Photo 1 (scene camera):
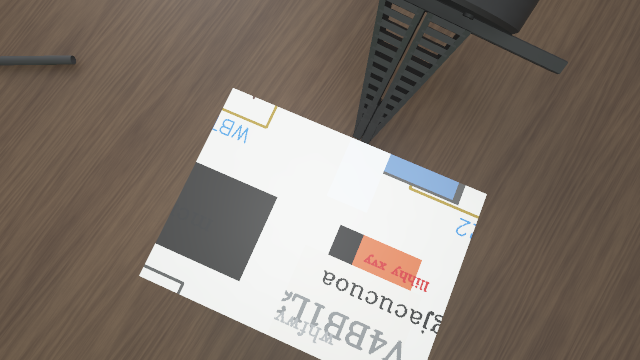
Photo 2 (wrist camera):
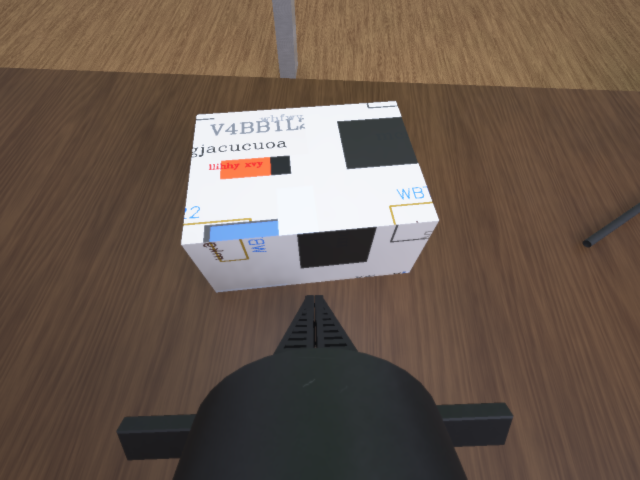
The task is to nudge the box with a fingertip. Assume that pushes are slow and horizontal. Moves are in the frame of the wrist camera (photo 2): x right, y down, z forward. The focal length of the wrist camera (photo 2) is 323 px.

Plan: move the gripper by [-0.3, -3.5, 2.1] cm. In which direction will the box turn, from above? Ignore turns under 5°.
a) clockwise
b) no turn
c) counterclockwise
b
